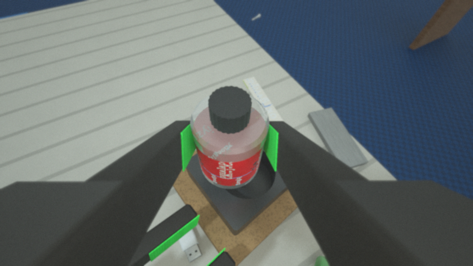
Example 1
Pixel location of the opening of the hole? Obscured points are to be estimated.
[246, 170]
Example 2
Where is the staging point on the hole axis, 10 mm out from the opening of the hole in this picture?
[247, 164]
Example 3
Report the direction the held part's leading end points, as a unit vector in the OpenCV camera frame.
[-0.03, 0.55, 0.83]
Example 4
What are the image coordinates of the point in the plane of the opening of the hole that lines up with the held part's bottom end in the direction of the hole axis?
[229, 169]
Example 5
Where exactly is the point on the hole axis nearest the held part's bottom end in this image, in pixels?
[247, 163]
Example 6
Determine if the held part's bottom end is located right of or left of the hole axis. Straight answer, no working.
left
